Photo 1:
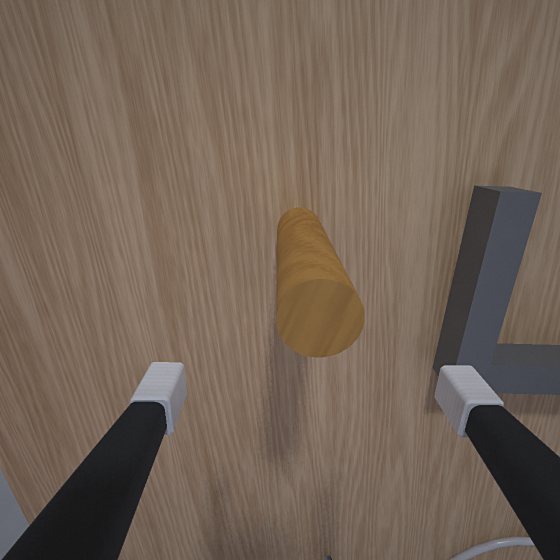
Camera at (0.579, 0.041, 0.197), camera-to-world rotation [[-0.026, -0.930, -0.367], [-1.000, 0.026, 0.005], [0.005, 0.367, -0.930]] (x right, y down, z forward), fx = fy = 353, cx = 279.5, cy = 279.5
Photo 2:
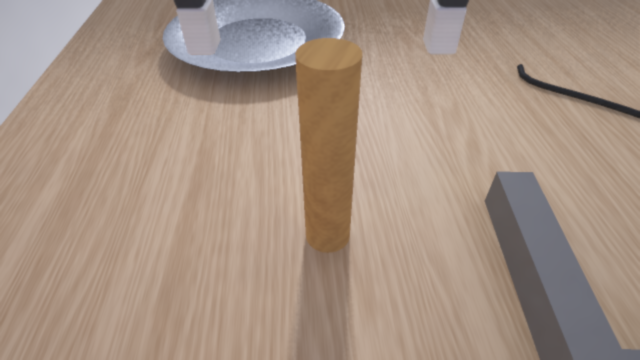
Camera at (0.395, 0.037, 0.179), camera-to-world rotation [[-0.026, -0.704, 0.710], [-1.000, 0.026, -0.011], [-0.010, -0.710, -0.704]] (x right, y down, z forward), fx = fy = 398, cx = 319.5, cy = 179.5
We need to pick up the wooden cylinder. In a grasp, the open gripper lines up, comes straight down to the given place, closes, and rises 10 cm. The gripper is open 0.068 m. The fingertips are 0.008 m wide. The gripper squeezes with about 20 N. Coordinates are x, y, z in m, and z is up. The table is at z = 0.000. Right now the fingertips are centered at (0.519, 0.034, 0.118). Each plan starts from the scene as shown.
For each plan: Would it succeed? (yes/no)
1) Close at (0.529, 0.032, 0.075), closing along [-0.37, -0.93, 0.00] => yes
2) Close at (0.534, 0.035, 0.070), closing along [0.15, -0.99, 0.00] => yes
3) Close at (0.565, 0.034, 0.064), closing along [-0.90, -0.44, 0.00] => no
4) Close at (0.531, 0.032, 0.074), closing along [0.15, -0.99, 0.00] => yes
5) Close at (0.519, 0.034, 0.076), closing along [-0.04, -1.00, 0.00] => no
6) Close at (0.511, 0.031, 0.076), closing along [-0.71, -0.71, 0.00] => no
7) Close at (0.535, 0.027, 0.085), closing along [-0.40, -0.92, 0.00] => yes
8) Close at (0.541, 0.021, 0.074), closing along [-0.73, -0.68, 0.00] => no
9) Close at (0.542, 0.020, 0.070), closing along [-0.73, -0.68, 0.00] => no
